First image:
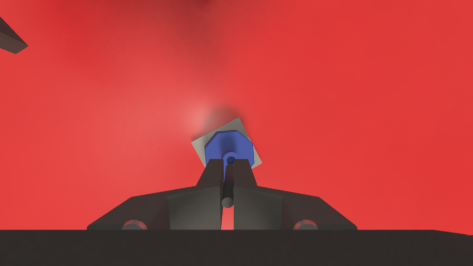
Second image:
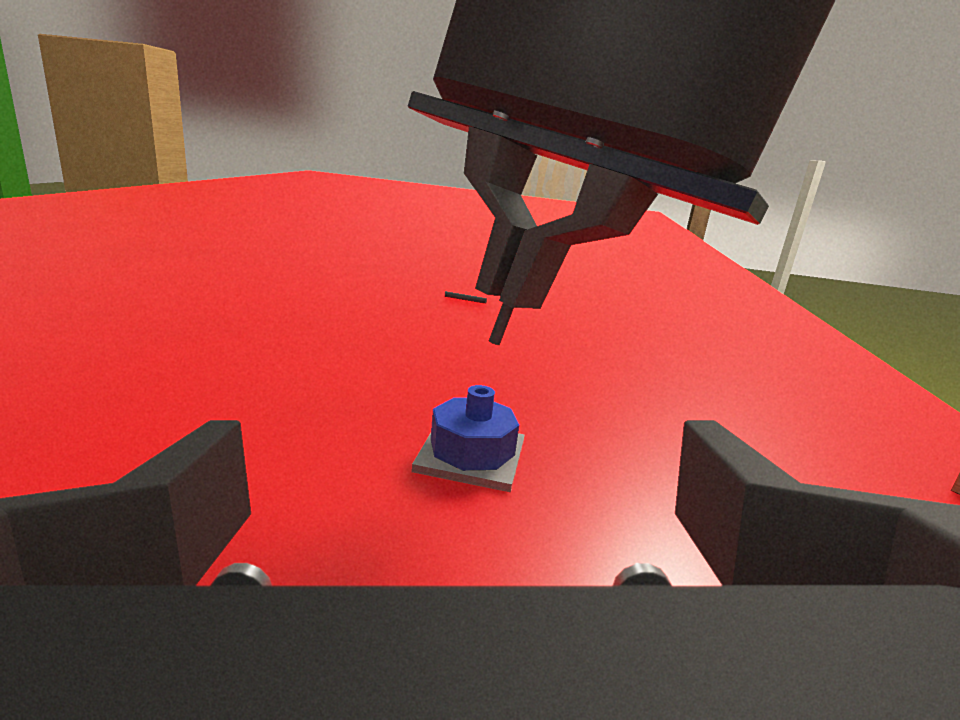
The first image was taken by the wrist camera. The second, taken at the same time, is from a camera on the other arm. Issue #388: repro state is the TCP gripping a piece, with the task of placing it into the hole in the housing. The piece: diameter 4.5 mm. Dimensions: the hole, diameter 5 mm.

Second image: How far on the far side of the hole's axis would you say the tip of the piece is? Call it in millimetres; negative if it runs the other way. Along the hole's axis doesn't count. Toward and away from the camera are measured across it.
-1.7
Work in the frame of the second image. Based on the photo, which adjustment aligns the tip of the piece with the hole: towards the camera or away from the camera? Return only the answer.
away
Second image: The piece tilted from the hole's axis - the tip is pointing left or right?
left
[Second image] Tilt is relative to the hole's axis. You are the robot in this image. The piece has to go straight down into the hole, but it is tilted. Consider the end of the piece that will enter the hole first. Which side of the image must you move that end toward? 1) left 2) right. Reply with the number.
2
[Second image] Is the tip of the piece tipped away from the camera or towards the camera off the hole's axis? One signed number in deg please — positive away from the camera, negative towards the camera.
-5
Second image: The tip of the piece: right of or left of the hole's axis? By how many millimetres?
right, 2.6 mm
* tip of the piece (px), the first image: [230, 167]
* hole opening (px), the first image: [231, 160]
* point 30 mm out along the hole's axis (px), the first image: [239, 171]
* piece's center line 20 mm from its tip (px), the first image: [228, 186]
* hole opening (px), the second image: [481, 390]
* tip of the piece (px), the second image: [494, 342]
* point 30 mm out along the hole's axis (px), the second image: [490, 313]
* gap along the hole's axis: 20.1 mm
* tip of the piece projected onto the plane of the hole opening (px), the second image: [488, 393]
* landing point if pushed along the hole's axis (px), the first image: [226, 160]
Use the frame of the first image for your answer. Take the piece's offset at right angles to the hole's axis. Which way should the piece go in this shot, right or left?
It should go right.
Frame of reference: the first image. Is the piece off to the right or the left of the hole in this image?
The left
